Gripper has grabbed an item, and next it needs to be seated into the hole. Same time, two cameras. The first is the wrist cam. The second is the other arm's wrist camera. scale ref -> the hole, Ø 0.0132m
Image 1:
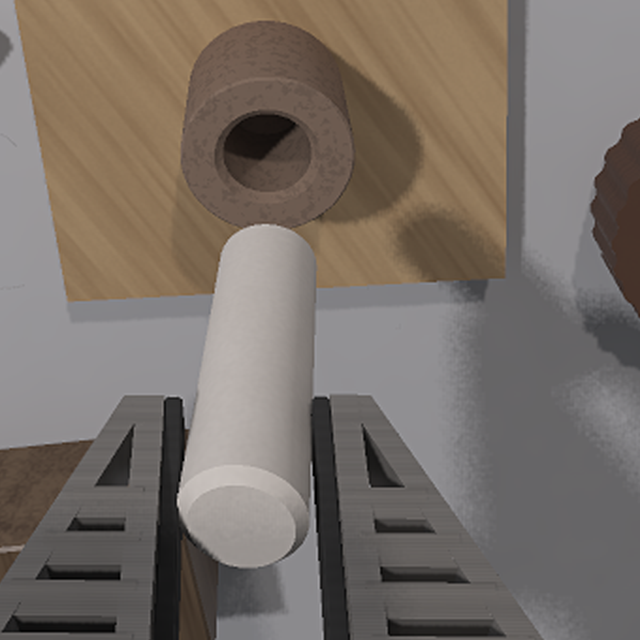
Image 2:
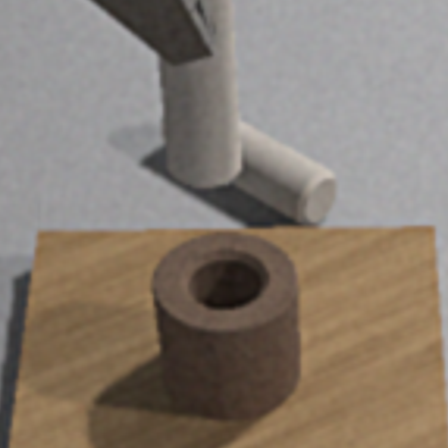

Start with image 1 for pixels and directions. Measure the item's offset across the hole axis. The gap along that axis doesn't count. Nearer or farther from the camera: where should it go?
nearer

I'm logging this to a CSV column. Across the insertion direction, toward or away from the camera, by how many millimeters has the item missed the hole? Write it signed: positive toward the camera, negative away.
-2

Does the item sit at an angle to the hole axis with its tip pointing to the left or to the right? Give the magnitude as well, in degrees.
4 degrees right

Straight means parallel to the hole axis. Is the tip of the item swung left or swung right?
It's swung right.

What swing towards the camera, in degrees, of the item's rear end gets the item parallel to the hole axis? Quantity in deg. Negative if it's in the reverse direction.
0

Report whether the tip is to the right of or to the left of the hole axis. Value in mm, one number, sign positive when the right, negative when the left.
0

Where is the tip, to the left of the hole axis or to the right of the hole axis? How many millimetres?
0 mm
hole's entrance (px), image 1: (267, 157)
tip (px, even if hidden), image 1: (268, 260)
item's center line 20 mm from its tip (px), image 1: (257, 367)
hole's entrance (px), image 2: (224, 279)
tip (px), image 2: (205, 170)
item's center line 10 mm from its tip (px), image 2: (201, 117)
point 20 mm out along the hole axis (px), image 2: (217, 189)
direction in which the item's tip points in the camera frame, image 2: [0.00, 0.65, 0.76]
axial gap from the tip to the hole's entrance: 24 mm
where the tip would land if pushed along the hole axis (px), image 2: (214, 278)
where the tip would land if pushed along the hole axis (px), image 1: (266, 168)
